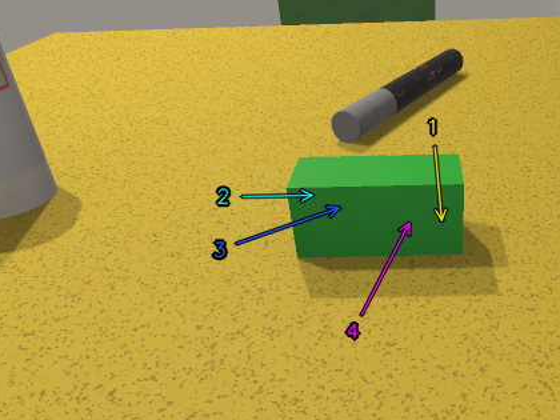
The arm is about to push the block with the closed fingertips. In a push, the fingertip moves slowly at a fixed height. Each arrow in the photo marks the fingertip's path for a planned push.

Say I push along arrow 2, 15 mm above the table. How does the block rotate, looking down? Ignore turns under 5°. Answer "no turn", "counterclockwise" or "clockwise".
no turn
